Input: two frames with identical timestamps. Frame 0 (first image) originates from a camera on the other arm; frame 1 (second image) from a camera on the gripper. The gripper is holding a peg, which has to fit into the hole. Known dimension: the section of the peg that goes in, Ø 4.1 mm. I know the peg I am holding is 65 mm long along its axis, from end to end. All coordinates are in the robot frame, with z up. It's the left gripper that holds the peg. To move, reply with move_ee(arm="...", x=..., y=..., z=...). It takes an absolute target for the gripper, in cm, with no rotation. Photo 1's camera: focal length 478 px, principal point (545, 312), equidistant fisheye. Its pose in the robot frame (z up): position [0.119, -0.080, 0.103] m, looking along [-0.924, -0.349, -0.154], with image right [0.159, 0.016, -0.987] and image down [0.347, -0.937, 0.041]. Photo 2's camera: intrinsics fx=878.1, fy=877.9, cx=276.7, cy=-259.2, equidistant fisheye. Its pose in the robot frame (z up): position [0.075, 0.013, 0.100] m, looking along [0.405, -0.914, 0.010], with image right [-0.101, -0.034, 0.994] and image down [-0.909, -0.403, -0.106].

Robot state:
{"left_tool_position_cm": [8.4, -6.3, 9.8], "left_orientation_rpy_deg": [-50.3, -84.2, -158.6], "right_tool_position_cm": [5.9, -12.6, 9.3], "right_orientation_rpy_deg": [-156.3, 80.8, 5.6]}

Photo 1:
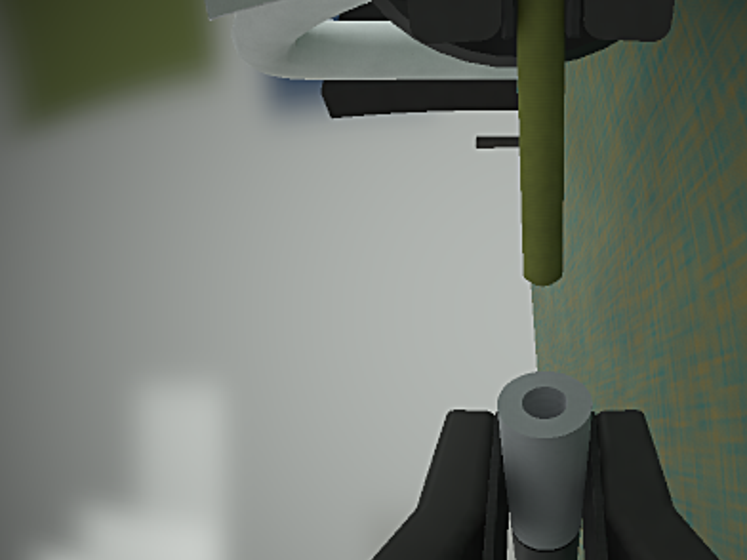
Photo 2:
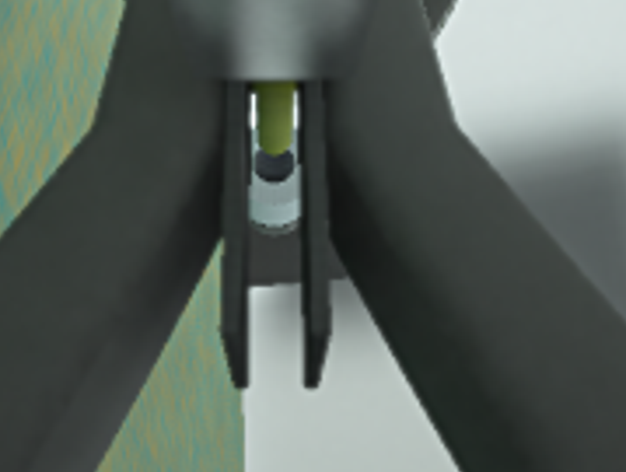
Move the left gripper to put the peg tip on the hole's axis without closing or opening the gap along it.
move_ee(arm="left", x=8.4, y=-6.3, z=9.8)
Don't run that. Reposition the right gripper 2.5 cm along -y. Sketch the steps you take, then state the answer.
Now at [5.9, -12.6, 9.3]
Move by [0.0, -2.5, 0.0]
x: 5.9 + 0.0 = 5.9
y: -12.6 - 2.5 = -15.1
z: 9.3 + 0.0 = 9.3
=> move_ee(arm="right", x=5.9, y=-15.1, z=9.3)
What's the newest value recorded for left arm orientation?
[-50.3, -84.2, -158.6]
